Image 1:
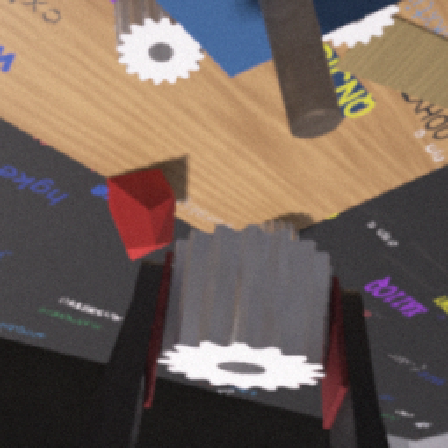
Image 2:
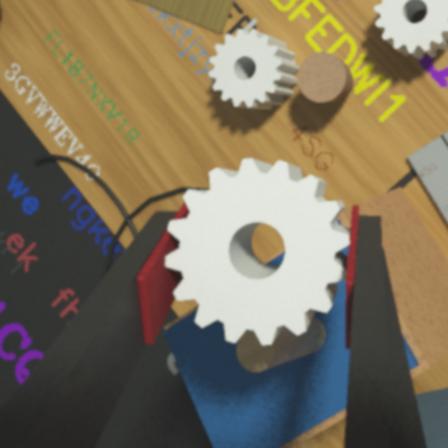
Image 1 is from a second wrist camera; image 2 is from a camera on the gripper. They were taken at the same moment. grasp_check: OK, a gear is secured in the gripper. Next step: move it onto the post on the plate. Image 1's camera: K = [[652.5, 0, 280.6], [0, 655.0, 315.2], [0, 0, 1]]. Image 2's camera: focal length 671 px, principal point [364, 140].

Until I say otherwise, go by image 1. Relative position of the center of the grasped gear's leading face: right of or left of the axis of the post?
left

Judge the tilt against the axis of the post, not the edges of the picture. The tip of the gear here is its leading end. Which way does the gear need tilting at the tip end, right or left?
Left

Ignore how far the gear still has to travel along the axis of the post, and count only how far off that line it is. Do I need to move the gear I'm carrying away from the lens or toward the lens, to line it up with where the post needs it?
I need to move it toward the lens.

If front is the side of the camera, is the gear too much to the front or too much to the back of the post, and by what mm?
Too much to the back, 21 mm.

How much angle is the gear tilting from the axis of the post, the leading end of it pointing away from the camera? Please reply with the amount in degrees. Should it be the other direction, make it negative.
9

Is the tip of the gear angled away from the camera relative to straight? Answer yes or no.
yes
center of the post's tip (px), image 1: [316, 124]
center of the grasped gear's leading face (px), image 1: [253, 260]
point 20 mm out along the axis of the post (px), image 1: [342, 229]
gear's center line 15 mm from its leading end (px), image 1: [245, 330]
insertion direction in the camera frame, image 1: [-0.21, -0.95, 0.21]
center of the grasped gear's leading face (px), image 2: [275, 241]
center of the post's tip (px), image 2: [255, 350]
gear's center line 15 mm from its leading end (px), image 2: [264, 247]
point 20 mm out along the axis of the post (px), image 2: [208, 363]
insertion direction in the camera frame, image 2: [0.32, 0.15, 0.94]
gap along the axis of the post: 15 mm
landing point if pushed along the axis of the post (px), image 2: [305, 242]
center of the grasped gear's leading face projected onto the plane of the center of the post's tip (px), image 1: [238, 192]
